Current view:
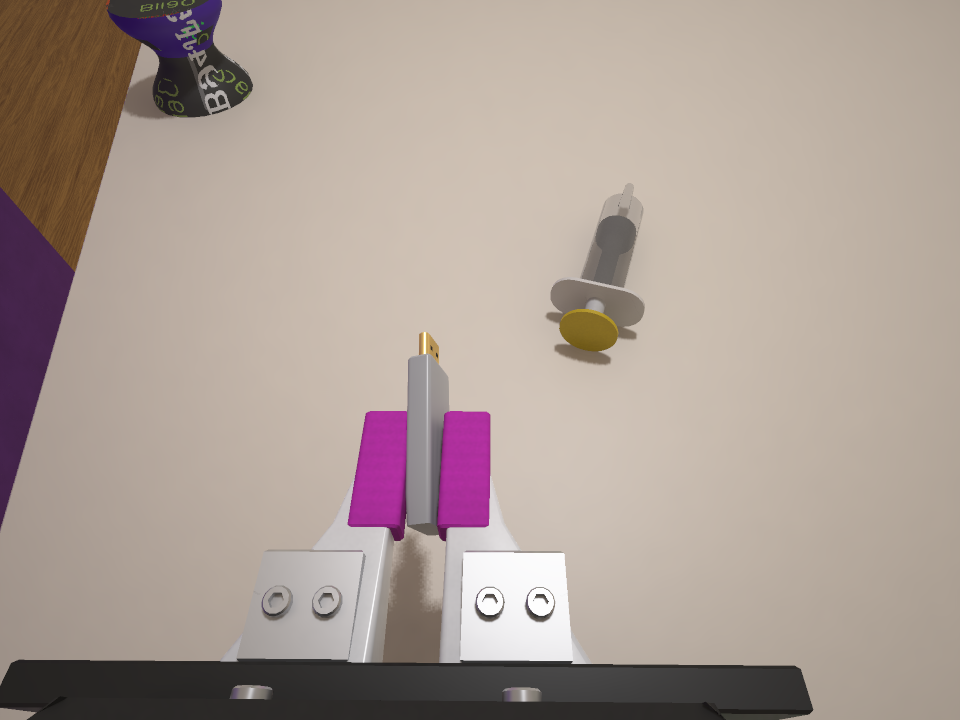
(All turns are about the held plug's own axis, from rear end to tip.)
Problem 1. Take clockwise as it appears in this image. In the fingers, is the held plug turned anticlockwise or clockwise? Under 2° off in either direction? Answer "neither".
anticlockwise

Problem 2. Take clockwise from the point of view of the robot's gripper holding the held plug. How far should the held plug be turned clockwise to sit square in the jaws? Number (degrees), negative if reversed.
+15
